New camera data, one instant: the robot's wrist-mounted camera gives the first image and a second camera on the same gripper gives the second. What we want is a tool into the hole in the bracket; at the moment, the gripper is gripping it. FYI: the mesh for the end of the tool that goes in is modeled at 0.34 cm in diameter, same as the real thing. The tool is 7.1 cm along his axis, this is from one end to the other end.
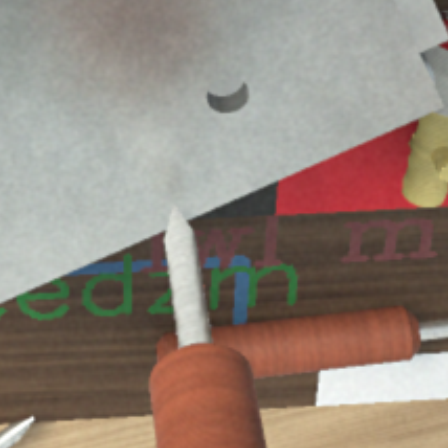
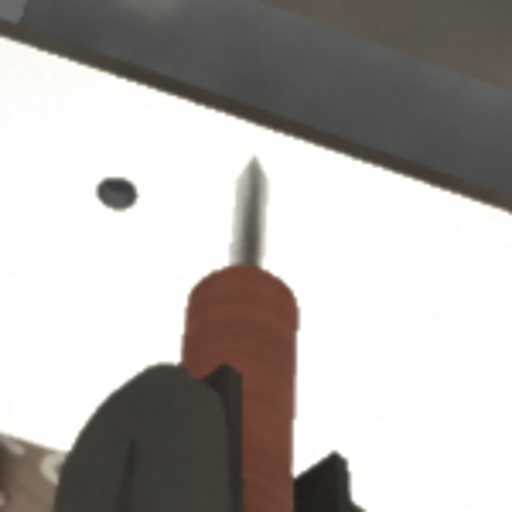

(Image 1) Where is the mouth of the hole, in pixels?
(228, 95)

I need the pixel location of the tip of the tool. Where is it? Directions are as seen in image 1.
(175, 207)

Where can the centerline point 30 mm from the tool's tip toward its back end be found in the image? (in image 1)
(207, 419)

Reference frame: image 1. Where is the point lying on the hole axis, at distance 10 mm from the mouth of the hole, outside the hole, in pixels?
(242, 151)

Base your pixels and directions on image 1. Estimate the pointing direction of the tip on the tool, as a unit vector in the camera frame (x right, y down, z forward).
[-0.05, -0.59, 0.80]

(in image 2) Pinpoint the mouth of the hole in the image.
(117, 193)

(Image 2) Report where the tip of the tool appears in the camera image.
(254, 154)

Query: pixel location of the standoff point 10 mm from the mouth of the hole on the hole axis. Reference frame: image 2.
(101, 252)

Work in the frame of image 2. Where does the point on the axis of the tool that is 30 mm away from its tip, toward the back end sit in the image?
(239, 346)

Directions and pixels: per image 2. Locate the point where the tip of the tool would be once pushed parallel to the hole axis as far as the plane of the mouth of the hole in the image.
(255, 151)

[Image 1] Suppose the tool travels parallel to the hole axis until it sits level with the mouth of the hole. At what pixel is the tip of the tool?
(174, 204)

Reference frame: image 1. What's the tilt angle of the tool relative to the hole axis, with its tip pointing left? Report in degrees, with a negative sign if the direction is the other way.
-1

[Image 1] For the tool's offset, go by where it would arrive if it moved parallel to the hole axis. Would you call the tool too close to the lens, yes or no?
No

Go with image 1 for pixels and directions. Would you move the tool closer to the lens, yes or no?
Yes

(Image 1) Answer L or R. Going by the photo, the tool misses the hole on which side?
L

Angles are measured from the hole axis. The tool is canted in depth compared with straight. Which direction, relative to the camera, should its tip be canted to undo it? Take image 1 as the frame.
Away from the camera

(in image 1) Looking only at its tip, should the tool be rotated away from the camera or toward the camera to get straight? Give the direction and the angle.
Away from the camera, 3°
